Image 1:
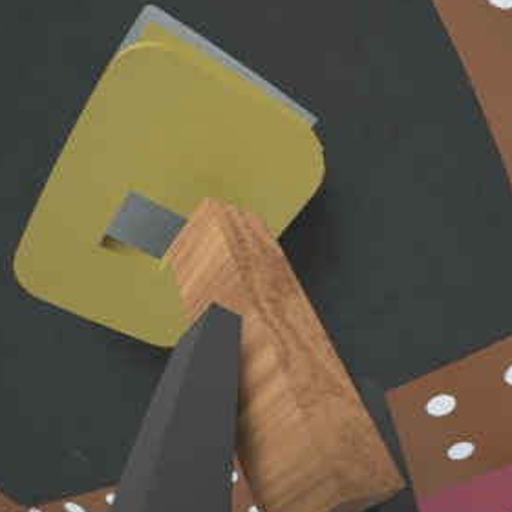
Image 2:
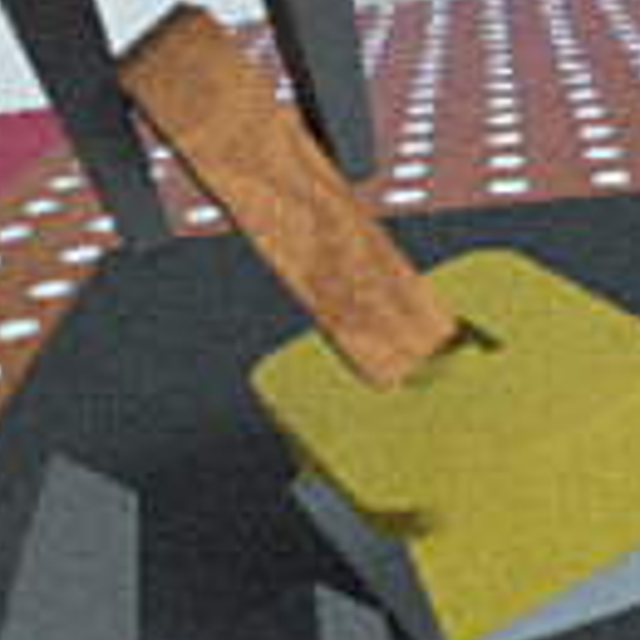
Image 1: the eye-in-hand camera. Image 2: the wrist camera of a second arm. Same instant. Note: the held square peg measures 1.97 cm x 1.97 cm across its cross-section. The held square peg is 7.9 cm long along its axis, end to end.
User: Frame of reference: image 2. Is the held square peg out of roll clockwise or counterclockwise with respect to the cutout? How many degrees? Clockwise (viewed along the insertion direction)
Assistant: 0°
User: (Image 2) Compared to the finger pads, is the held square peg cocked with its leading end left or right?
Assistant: Right
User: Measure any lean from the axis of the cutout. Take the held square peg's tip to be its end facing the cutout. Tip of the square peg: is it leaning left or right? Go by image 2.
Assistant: Right.
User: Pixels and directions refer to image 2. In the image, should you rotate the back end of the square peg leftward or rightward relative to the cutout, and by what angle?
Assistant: Rightward, 16°
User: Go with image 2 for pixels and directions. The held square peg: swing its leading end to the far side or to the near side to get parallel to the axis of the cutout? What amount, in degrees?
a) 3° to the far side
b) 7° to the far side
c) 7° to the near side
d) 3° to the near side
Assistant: d
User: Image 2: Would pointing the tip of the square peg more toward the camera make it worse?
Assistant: No
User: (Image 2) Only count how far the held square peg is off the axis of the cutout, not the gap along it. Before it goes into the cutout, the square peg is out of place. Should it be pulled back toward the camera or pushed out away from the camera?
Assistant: Pushed out
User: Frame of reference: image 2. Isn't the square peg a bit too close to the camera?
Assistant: Yes
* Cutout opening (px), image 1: [145, 234]
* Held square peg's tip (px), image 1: [216, 233]
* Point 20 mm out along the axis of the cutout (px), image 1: [141, 274]
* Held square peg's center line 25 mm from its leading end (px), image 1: [245, 303]
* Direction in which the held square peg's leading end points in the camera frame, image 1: [-0.38, -0.70, 0.61]
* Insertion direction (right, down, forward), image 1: [-0.19, -0.60, 0.78]
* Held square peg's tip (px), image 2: [400, 347]
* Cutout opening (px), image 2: [440, 353]
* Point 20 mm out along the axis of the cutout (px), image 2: [410, 272]
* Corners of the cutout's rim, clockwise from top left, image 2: [377, 360], [462, 316], [506, 345], [416, 393]
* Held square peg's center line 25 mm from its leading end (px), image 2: [326, 255]
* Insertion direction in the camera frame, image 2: [0.38, 0.86, 0.35]
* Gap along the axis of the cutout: 14.7 mm
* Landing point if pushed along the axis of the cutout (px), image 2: [424, 408]
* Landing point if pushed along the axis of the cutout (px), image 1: [213, 206]
